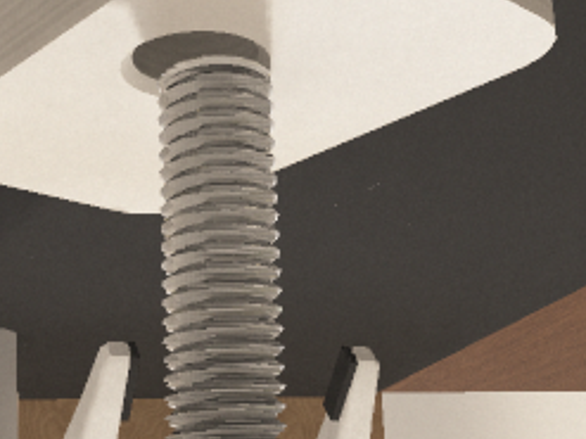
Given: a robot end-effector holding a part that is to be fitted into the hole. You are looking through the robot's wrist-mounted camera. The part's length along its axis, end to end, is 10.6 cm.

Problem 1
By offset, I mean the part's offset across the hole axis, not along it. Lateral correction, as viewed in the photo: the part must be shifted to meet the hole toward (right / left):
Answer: Left
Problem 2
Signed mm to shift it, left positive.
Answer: 3.2 mm
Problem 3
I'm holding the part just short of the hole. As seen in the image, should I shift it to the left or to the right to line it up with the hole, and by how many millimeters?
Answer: To the left, 3.2 mm
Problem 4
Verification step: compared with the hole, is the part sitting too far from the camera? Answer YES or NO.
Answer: YES
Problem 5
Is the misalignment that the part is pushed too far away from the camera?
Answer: Yes
